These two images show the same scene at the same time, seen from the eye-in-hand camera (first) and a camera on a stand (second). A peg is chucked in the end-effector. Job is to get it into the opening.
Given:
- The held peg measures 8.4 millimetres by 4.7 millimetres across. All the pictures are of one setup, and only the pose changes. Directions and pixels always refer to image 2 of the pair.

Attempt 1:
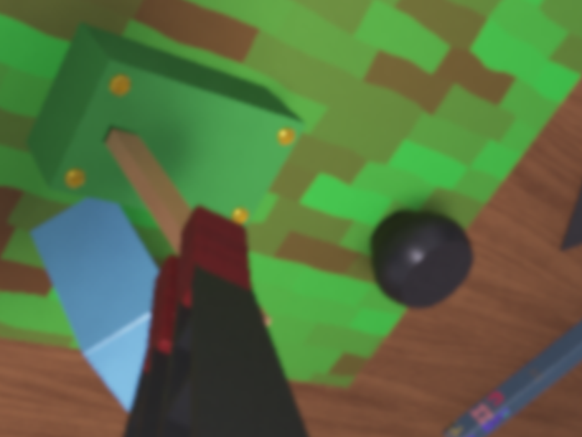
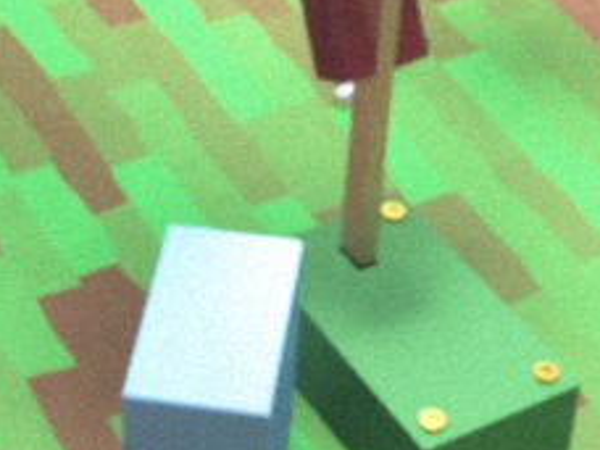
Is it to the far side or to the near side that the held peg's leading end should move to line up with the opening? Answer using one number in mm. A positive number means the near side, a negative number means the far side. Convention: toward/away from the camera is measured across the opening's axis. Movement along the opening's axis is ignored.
0.0
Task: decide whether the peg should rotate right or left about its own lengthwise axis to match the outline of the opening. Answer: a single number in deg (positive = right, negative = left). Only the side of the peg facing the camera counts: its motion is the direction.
0
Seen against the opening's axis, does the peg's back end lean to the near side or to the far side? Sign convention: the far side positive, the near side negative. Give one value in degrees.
0
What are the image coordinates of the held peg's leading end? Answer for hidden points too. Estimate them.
[358, 252]
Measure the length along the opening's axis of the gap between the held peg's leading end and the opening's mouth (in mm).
0.8 mm

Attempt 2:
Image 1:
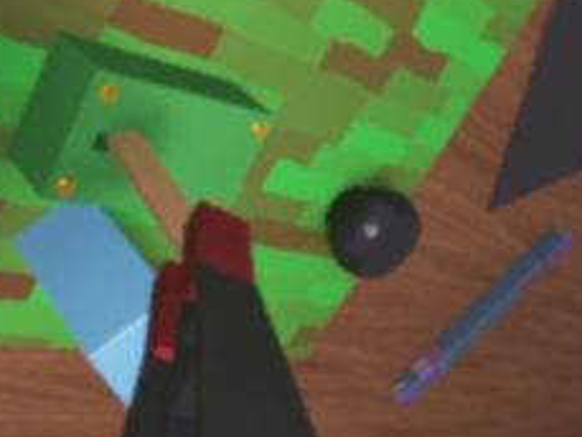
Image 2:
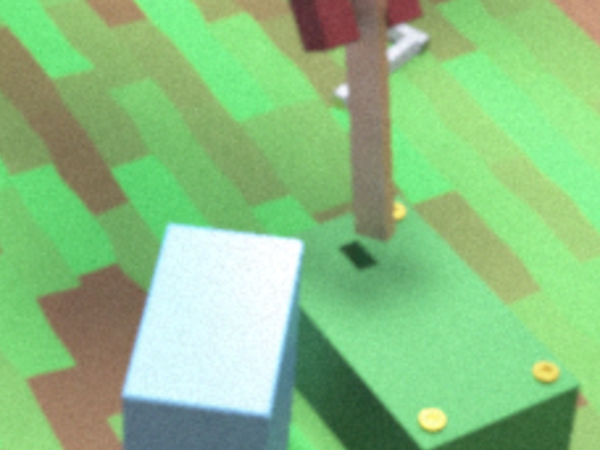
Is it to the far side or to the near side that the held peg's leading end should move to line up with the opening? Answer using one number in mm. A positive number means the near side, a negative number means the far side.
2.5
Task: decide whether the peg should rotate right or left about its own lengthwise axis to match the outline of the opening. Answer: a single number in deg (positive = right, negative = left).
-29
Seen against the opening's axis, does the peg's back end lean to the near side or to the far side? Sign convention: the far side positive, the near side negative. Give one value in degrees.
5
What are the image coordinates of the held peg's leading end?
[375, 234]
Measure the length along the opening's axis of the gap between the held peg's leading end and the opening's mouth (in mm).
4.6 mm

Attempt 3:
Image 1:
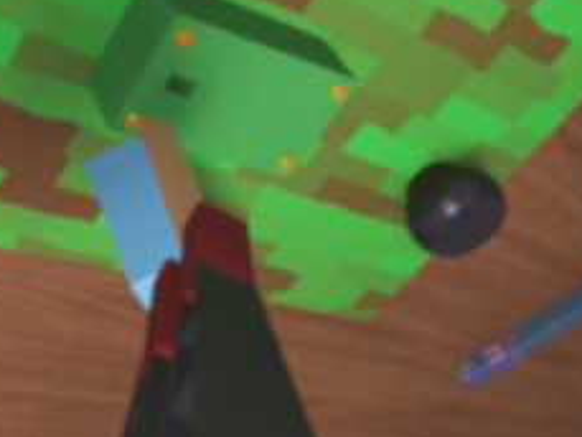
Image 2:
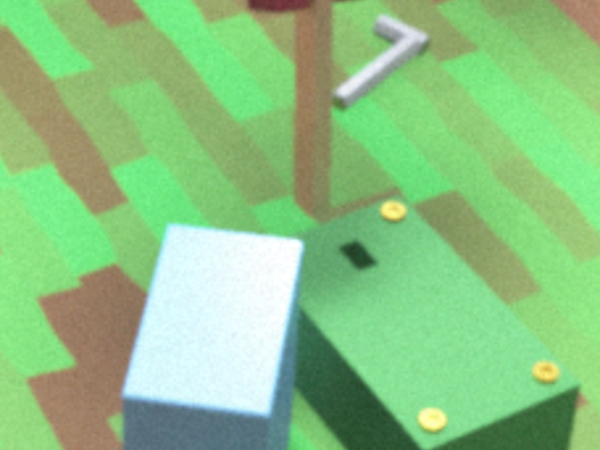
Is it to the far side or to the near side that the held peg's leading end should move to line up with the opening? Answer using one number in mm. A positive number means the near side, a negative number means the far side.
1.7
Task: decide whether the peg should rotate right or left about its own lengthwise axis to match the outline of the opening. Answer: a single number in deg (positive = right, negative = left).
0
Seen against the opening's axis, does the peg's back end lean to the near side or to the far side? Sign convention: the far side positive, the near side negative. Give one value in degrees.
8
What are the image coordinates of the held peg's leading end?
[311, 210]
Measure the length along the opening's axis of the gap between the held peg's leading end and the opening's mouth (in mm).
11.1 mm

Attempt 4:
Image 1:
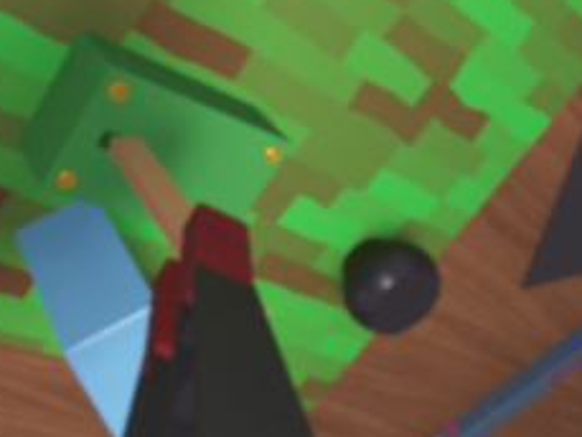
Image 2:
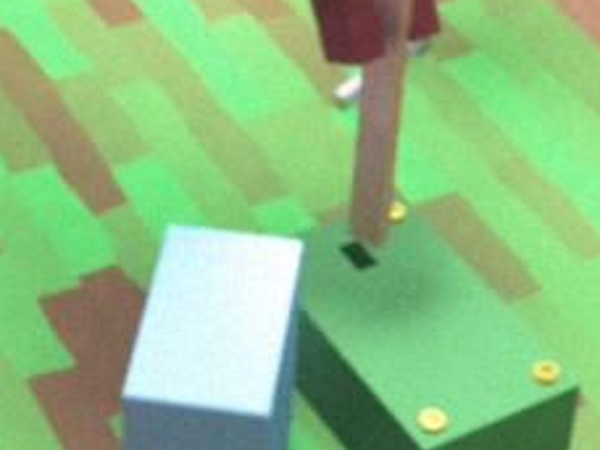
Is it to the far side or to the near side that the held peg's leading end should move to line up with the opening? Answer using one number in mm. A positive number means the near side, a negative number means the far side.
1.2
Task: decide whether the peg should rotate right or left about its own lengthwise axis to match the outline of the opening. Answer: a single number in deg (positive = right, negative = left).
-23
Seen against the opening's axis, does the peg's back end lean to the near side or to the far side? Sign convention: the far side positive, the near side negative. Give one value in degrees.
2
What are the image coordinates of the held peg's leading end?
[368, 238]
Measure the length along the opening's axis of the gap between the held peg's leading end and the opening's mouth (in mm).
4.4 mm

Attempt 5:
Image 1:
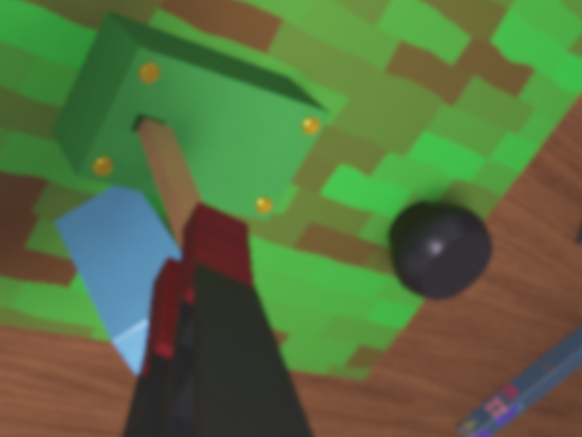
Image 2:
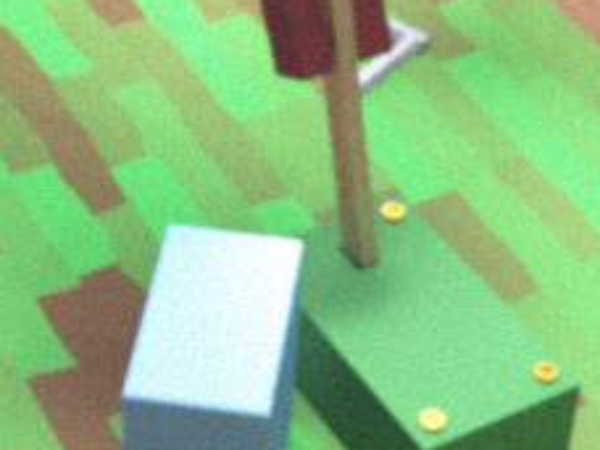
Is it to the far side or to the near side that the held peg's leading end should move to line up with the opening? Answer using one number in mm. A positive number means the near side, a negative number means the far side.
-1.3
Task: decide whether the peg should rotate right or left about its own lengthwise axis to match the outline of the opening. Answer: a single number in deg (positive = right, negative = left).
1
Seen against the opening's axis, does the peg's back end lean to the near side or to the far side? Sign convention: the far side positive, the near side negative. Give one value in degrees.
3
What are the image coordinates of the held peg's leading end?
[361, 256]
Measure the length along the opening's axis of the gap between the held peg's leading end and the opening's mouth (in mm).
0.8 mm
